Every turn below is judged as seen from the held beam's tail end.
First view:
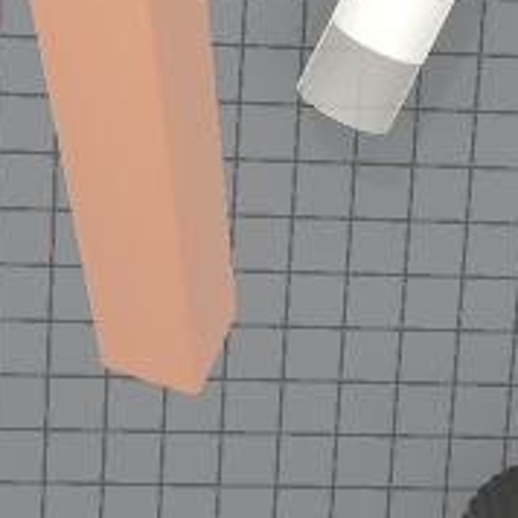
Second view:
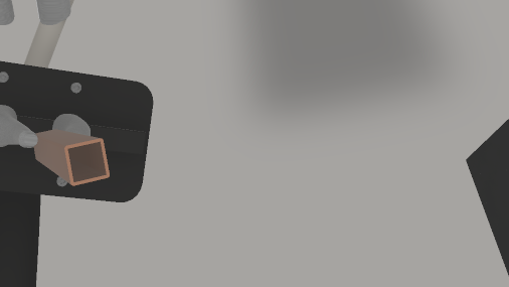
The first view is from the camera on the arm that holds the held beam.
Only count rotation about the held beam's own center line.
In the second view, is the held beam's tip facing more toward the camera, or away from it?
toward
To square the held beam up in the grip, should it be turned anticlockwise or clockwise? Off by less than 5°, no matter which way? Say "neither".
anticlockwise
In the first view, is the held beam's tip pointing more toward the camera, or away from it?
away
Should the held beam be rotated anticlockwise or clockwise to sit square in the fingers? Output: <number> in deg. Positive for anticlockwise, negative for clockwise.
19
